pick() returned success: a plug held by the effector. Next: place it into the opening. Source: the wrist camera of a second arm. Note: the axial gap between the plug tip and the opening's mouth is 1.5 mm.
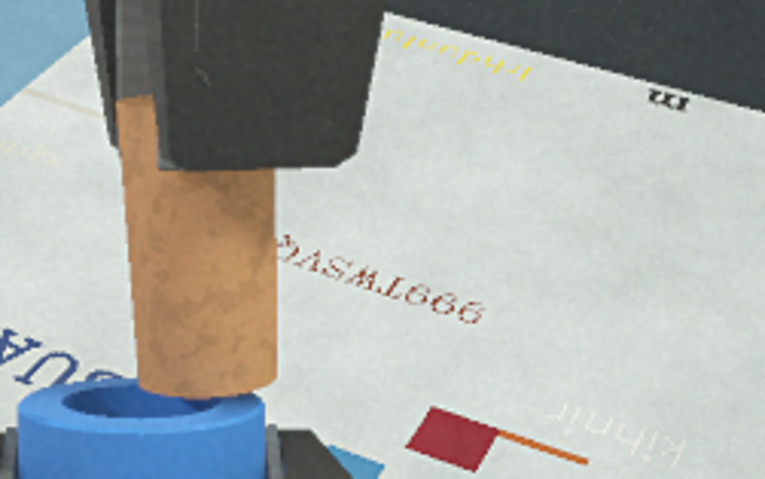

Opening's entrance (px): (141, 401)
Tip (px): (207, 379)
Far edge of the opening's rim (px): (142, 384)
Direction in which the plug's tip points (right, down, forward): [0.05, 1.00, -0.03]
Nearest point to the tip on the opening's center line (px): (141, 384)
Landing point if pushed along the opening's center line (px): (207, 395)

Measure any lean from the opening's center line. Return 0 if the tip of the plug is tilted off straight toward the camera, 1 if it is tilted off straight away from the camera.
1

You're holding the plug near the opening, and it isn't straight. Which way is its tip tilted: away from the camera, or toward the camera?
away

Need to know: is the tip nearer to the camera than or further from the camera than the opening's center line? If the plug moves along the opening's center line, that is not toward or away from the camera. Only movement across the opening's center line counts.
Further

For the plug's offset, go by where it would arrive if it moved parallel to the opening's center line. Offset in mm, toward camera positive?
-2.1 mm
